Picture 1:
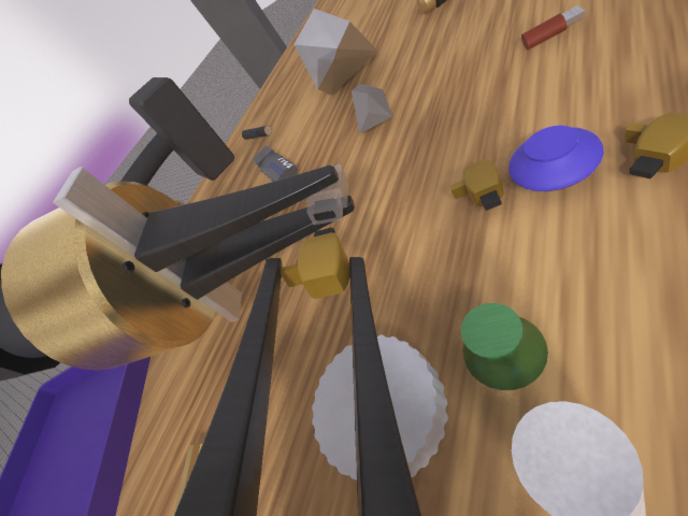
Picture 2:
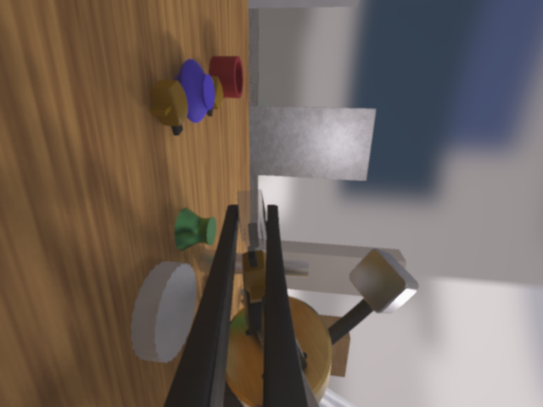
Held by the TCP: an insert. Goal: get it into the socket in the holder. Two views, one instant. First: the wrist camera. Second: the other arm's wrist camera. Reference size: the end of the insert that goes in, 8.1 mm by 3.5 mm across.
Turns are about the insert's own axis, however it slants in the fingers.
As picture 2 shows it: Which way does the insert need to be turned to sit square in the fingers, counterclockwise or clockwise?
counterclockwise
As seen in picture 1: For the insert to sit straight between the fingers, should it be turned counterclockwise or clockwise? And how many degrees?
18° clockwise
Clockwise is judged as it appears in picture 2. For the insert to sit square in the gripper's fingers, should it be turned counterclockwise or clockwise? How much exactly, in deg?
18° counterclockwise
